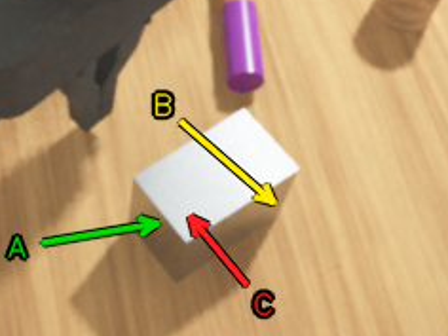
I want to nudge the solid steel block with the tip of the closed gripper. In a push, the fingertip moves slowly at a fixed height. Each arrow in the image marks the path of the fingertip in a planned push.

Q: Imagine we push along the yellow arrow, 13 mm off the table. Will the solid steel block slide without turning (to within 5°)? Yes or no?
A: No
